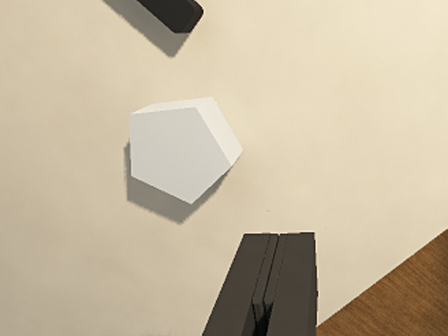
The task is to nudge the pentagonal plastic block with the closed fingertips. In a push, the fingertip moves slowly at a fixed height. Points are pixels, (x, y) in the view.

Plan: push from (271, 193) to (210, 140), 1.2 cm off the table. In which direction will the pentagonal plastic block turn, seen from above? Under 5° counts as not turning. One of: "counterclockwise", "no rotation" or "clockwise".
counterclockwise
